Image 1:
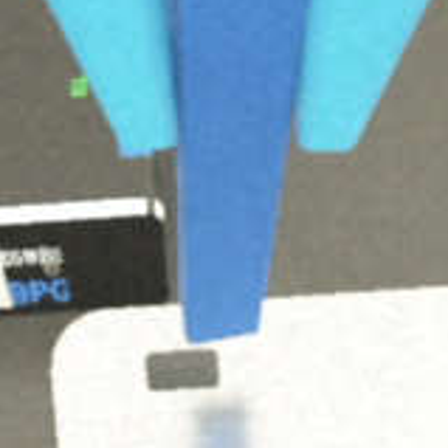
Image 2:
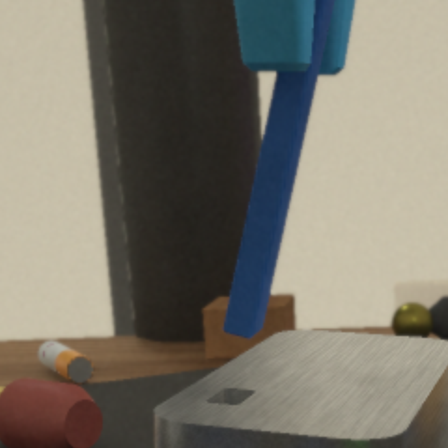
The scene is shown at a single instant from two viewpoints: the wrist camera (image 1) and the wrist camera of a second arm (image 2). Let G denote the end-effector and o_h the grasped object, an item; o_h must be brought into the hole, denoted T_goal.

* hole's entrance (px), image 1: [182, 369]
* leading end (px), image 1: [220, 320]
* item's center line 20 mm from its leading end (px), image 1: [225, 229]
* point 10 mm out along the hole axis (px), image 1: [179, 317]
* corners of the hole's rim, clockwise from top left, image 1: [142, 352], [218, 346], [222, 387], [146, 393]
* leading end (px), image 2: [242, 330]
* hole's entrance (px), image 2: [231, 396]
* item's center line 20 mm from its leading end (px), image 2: [270, 199]
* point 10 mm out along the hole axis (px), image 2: [232, 330]
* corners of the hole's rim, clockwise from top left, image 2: [204, 402], [225, 387], [258, 390], [238, 405]
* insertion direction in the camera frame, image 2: [-0.02, 0.97, 0.26]
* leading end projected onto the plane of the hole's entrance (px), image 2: [242, 389]
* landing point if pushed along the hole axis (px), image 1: [220, 367]

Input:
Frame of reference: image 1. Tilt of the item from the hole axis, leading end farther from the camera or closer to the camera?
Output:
farther

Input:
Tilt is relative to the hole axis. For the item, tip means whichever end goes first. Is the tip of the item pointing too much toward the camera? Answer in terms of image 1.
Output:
No

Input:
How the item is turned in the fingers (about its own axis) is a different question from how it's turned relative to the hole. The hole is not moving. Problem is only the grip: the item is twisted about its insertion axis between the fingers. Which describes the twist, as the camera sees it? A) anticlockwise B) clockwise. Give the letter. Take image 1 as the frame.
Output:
A

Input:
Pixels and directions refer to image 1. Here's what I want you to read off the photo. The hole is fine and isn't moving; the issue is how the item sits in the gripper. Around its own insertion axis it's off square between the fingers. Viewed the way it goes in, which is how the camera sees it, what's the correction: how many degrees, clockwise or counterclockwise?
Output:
10.4 degrees clockwise

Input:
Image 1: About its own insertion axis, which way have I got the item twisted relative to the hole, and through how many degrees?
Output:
Counterclockwise, through 5.6 degrees.

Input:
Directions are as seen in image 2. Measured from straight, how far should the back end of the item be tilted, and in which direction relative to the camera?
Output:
3.0°, away from the camera
